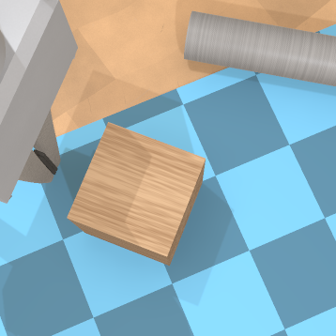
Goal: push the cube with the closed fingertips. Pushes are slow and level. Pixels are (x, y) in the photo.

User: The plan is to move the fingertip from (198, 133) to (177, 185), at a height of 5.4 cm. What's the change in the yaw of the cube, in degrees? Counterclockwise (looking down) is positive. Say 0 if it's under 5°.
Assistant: -26
